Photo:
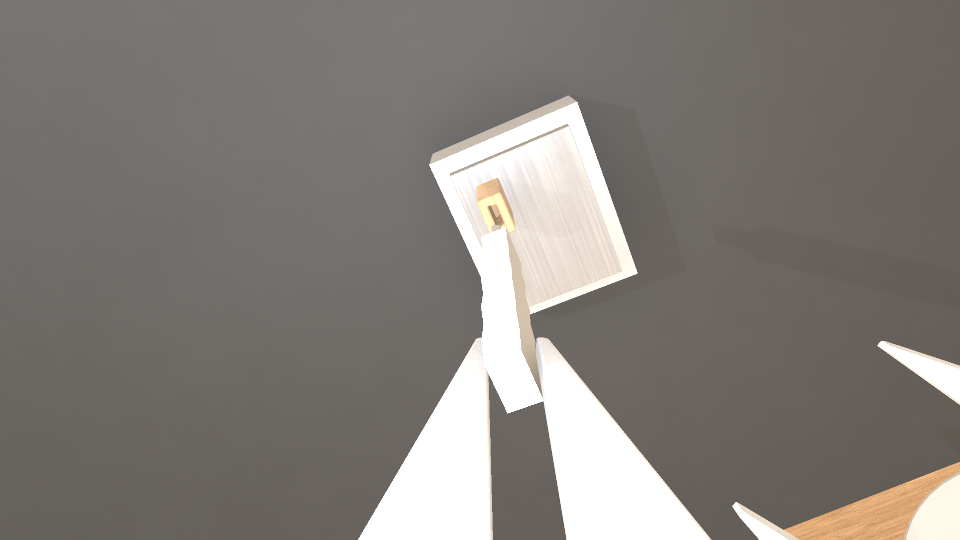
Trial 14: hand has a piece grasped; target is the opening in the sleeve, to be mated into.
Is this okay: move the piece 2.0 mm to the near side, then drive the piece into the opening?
No. That move goes the wrong way. Move the piece 2.0 mm to the far side. Then guide it straight in.
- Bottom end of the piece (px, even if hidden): [499, 235]
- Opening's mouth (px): [496, 216]
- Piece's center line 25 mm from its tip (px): [502, 263]
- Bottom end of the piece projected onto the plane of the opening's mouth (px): [496, 211]
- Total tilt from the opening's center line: 1 deg
